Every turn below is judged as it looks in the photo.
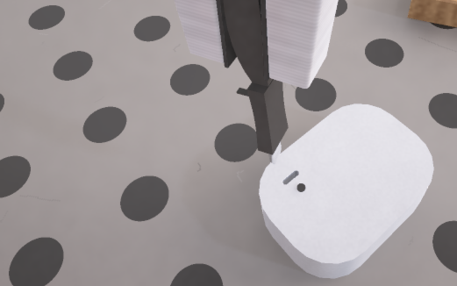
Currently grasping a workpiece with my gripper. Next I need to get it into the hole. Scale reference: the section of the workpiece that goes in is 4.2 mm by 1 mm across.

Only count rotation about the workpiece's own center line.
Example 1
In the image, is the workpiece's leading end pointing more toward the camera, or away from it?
away
